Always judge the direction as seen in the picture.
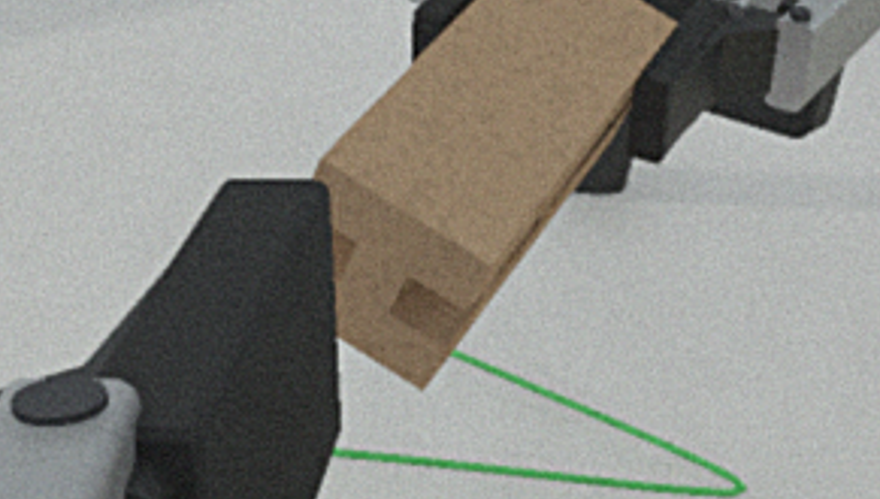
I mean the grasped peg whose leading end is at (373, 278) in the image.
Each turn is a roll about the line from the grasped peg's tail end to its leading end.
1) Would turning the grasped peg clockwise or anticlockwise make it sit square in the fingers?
Anticlockwise
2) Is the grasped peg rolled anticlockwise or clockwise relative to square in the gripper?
Clockwise
